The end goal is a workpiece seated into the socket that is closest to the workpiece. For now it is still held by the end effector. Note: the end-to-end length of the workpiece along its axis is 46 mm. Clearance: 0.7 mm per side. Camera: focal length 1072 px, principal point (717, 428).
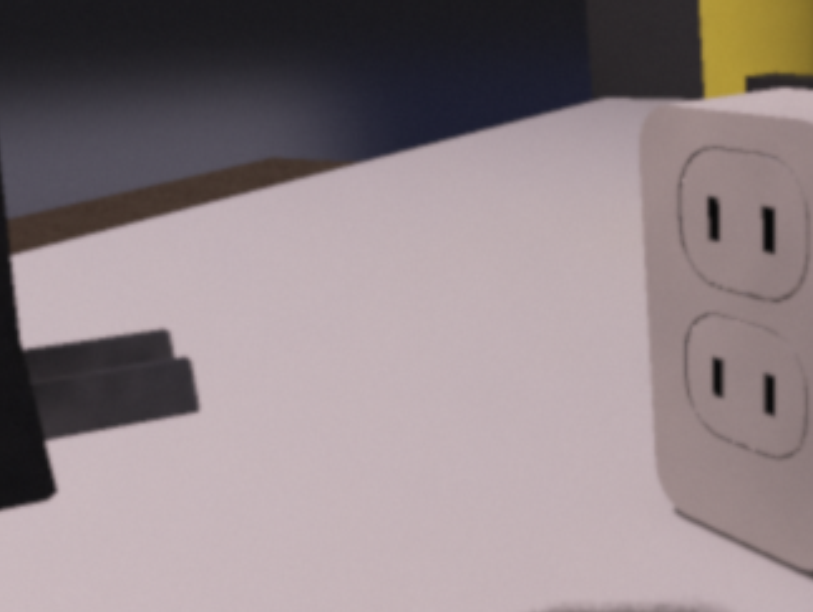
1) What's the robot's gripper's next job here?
Swing the workpiece's tail end 5.5° toward the bottom of the picture and 8.6° nearer to the camera, pivoting on its leading end. Shift the workpiece 4.5 mm nearer to the camera. Then push it straight in.
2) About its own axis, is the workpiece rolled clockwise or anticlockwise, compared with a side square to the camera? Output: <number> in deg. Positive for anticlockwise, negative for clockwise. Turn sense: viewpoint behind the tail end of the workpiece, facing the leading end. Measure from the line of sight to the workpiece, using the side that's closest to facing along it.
-17.3
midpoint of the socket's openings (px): (740, 224)
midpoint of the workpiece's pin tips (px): (184, 368)
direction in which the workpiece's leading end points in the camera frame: [0.82, -0.21, 0.53]
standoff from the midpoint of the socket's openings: 89.0 mm
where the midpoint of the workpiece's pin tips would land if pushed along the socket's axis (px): (722, 229)
